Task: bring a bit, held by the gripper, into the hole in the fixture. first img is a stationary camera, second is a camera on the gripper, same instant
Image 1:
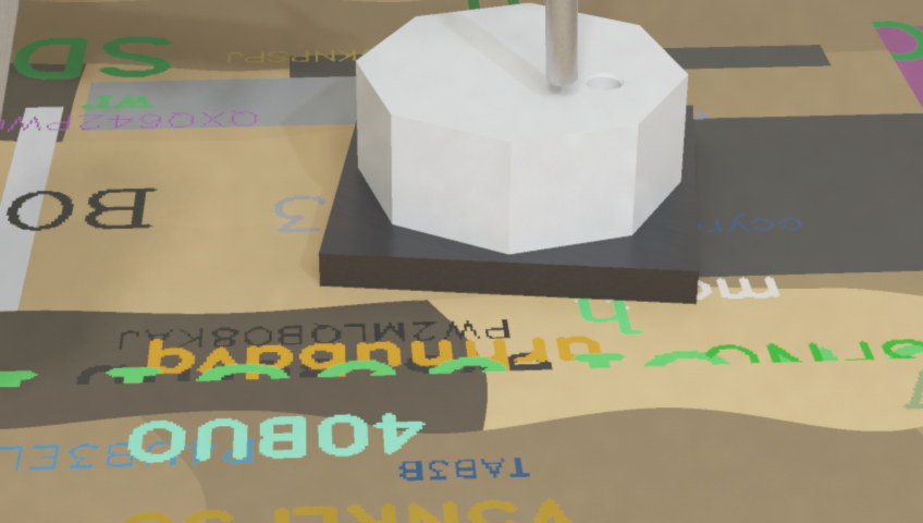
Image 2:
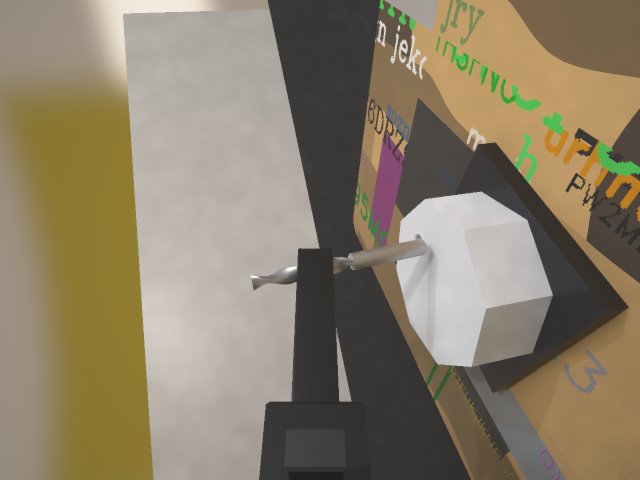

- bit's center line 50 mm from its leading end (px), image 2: [308, 271]
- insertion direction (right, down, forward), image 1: [-0.01, 0.87, 0.50]
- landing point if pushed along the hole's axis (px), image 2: [433, 244]
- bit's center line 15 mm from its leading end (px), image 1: [561, 16]

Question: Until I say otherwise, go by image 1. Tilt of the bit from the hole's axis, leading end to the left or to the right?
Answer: right

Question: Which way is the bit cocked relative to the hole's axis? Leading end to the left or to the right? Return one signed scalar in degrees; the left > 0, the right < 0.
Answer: -2
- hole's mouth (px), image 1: [603, 81]
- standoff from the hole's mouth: 4.6 mm
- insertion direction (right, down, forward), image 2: [0.97, -0.14, 0.19]
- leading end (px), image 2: [423, 246]
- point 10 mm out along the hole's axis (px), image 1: [605, 40]
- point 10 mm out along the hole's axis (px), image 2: [398, 246]
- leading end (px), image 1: [561, 81]
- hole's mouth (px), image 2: [418, 243]

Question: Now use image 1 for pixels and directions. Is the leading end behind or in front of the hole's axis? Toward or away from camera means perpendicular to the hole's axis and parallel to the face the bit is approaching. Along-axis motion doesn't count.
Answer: in front

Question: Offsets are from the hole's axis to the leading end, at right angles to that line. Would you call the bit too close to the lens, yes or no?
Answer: Yes
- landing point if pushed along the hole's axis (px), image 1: [561, 100]
